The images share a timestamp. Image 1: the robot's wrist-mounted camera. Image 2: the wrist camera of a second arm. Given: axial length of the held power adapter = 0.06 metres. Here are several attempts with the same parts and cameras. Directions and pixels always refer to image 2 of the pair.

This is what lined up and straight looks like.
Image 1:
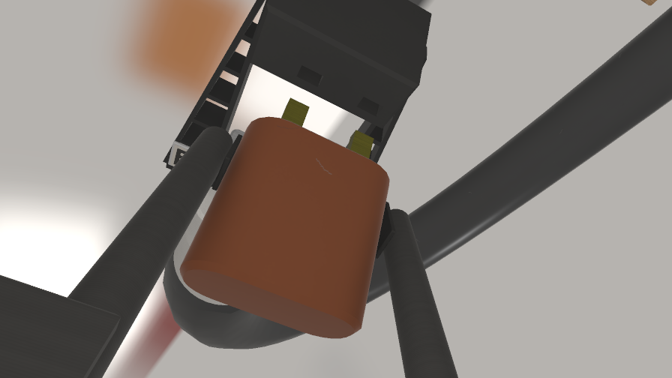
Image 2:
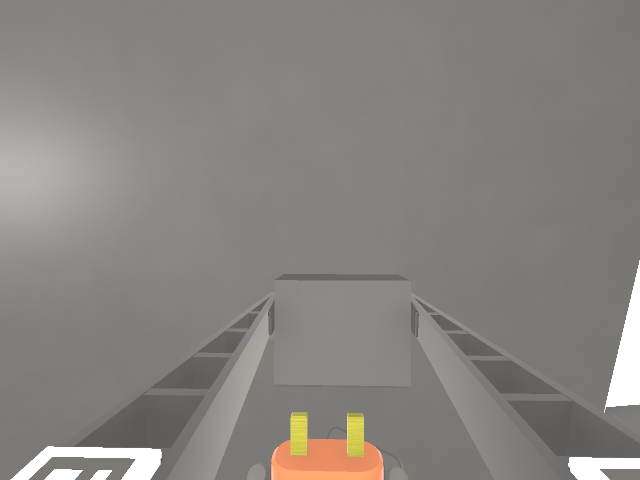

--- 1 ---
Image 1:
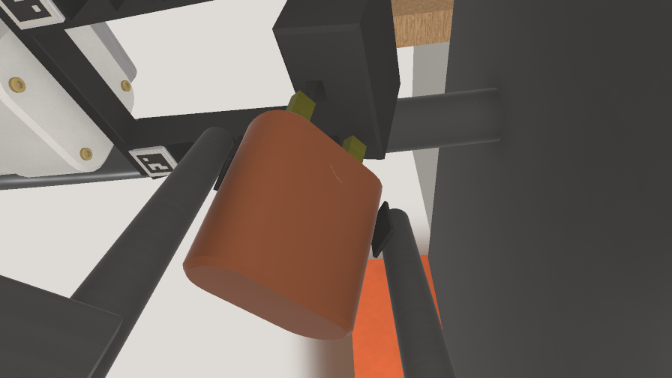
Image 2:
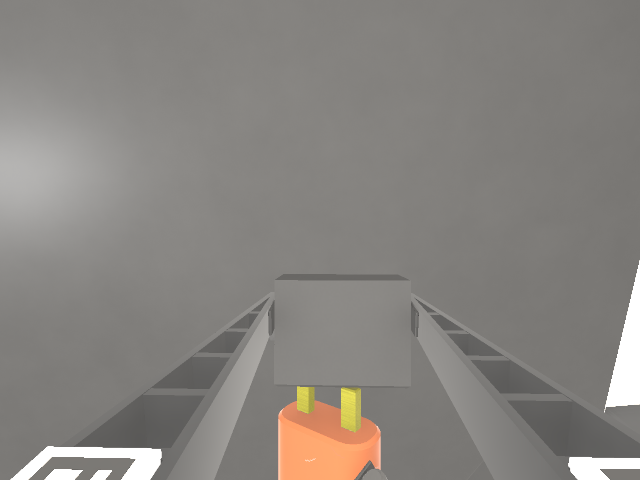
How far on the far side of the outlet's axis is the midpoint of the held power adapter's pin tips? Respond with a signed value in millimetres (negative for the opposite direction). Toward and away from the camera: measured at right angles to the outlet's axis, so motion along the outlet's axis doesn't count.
+2

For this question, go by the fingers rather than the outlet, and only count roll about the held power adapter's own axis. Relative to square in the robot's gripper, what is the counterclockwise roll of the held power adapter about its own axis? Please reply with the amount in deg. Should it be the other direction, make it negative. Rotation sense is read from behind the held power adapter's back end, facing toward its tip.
-19
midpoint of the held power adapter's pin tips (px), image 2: (327, 380)
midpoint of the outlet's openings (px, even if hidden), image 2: (327, 379)

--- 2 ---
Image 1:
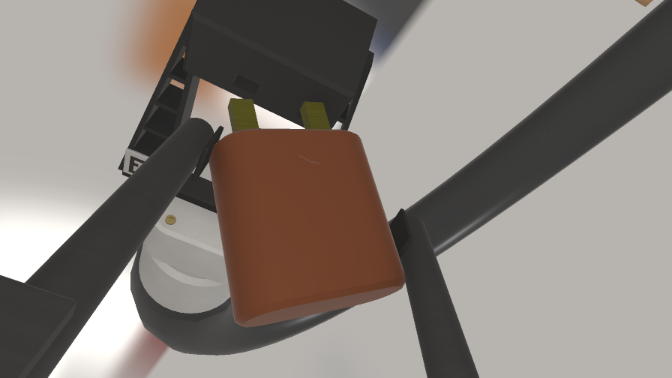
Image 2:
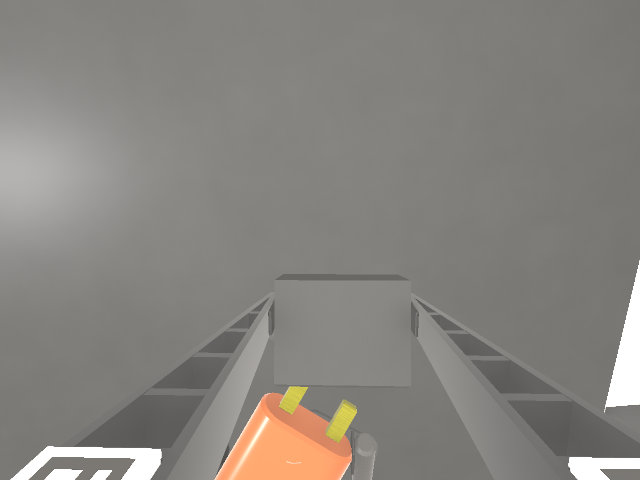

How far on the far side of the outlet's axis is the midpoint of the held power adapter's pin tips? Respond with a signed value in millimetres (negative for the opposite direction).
+6

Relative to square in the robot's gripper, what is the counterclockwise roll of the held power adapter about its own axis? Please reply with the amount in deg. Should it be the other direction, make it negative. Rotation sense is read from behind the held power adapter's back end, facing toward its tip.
0
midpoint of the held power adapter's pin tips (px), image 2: (327, 390)
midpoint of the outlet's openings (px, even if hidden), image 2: (327, 379)
